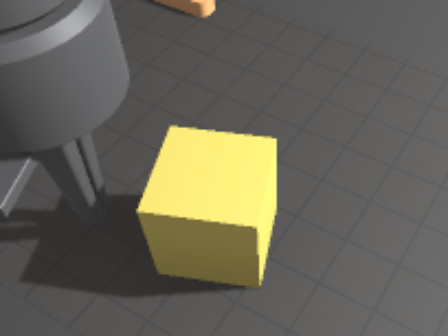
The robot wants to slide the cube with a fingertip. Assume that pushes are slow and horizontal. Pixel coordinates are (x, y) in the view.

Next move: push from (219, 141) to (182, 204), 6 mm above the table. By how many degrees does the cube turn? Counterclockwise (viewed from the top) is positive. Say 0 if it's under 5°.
26
